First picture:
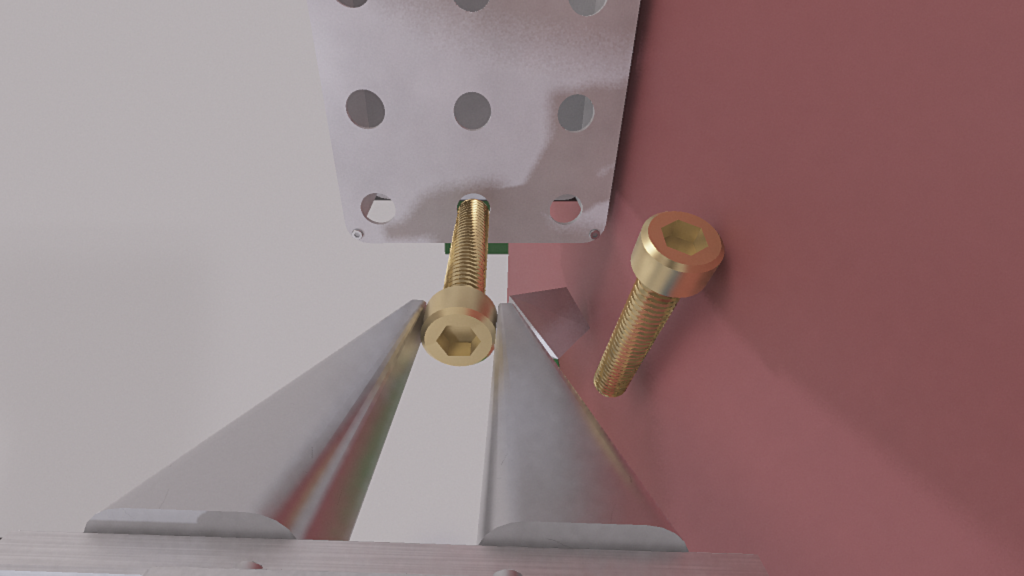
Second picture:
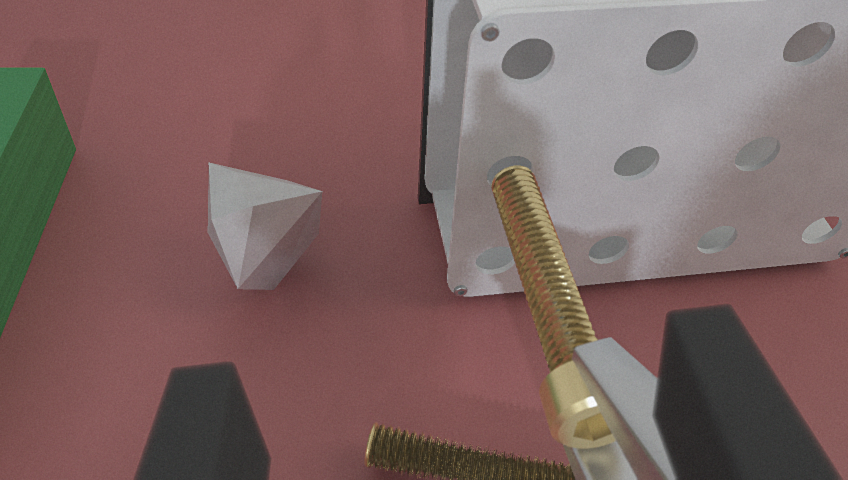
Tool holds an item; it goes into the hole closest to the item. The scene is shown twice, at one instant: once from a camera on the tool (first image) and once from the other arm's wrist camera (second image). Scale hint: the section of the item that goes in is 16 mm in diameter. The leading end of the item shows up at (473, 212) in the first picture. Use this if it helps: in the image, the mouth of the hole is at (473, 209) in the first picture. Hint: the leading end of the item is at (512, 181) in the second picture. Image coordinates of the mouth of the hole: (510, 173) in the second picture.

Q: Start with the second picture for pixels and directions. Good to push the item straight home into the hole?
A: No. Tilt the item's rear end 3° farther from the camera, pivoting on its tip. Then slide it straight in.
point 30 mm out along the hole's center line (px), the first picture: (473, 236)
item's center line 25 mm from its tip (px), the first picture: (470, 235)
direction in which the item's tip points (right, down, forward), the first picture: [-0.02, -0.55, 0.84]
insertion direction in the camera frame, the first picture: [-0.07, -0.54, 0.84]
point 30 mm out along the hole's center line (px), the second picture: (530, 235)
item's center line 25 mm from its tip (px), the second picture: (529, 230)
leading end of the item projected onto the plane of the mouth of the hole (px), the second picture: (510, 173)
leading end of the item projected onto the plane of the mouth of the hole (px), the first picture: (473, 209)

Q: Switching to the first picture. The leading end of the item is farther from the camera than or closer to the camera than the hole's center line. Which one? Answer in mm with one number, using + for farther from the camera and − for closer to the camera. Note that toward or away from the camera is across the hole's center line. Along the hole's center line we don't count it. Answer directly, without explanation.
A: 0.0
